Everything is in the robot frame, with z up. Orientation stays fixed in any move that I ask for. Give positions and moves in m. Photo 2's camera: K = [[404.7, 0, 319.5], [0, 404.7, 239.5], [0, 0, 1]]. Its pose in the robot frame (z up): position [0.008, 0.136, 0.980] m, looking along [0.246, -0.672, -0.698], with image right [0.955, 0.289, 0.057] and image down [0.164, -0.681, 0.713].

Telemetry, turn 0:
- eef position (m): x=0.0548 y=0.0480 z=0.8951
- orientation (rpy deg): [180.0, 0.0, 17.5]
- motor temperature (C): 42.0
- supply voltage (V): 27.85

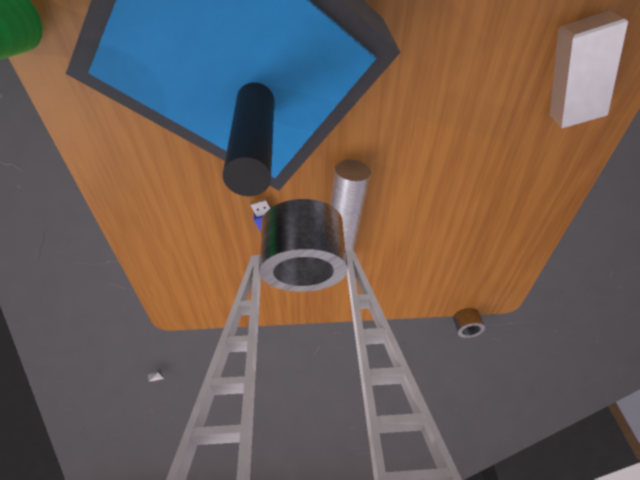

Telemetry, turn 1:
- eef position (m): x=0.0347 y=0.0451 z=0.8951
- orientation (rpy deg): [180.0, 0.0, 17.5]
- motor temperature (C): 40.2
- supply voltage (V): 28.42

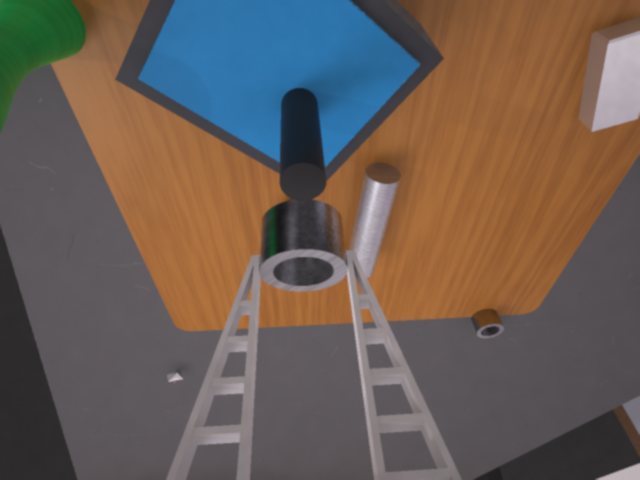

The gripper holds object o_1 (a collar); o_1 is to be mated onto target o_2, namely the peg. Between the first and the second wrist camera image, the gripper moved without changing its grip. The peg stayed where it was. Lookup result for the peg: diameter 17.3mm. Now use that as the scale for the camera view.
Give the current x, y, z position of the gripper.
x=0.0347 y=0.0451 z=0.8951
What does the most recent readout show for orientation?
[180.0, 0.0, 17.5]
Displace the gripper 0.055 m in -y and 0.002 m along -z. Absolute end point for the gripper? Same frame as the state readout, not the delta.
x=0.0347 y=-0.0099 z=0.8931
